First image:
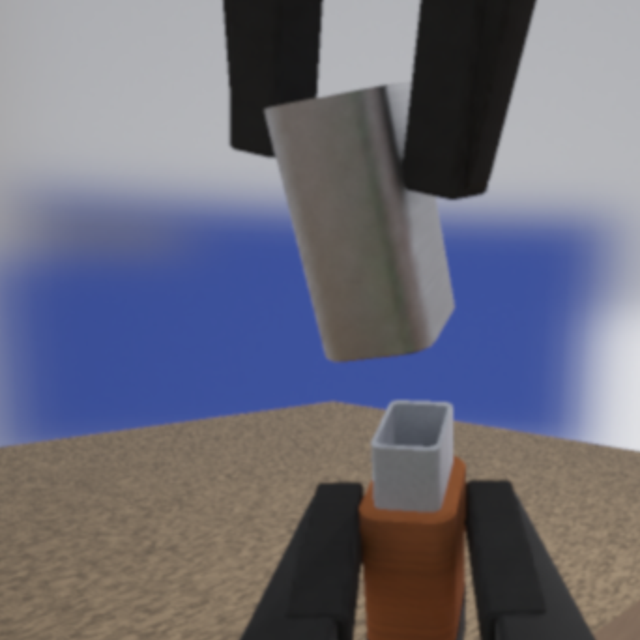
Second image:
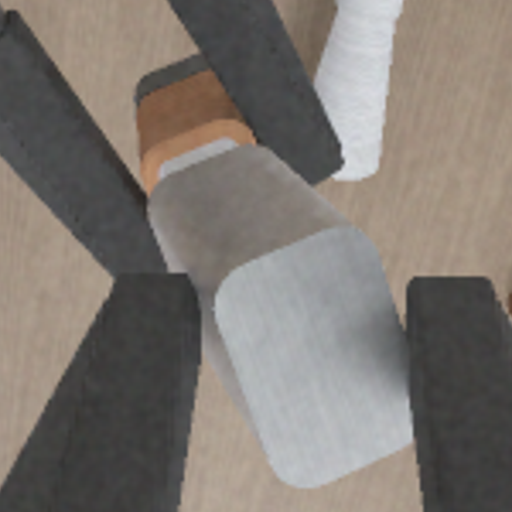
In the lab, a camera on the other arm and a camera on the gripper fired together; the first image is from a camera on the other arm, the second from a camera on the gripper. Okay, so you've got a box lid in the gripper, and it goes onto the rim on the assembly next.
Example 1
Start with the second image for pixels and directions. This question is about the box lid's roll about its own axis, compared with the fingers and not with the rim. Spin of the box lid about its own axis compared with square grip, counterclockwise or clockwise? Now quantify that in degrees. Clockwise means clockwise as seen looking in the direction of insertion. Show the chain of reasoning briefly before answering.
Across its leading end, its midline runs from [172, 280] to [302, 225]
Square in the fingers, that would run from [168, 258] to [305, 247]
So it's rolled about 19° counterclockwise
=> 19° counterclockwise
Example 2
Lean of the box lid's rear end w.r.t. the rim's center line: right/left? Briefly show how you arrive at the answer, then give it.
Leading end at [238, 253]
20 mm back along its center line: [295, 323]
If it were straight, that would be at [258, 340]
The difference has a component of 39.3 px right
At about 11.85 px/mm, that's 39.3 / 11.85 = 3.3 mm
Its rear end leans asin(3.3 / 20) = 9° that way, so its leading end points left
=> Right
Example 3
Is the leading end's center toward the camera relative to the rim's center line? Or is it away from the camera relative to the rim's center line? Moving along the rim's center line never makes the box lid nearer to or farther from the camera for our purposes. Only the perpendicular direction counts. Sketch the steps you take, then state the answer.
The second image: leading end at [238, 253], rim at [227, 241]
The first image: leading end at [393, 332], rim at [413, 423]
Let g be the gap along the axis, d the offset away from the second image's camera, and s the offset to the right in the second image
s ≈ 0.8 mm
In the second image it looks 1.4 mm out along the axis: 0.37 g + 0.93 d - 0.01 s = 1.4
In the first image it looks 11.8 mm out along the axis: 0.91 g + 0.39 d + 0.14 s = 11.8
Solving: g = 14.7 mm, d = -4.3 mm
=> Toward
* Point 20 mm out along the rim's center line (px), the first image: [410, 283]
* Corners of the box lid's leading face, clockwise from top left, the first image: [364, 314], [458, 302], [430, 353], [318, 365]
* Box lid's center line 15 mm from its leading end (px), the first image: [369, 213]
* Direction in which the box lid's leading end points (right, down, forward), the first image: [0.18, 0.90, 0.40]
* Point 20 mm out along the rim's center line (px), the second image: [243, 317]
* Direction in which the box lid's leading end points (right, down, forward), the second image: [-0.30, -0.25, 0.92]
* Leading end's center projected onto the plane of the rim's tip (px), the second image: [226, 202]
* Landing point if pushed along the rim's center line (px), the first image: [397, 435]
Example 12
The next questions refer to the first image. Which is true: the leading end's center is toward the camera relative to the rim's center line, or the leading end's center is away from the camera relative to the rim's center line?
Toward
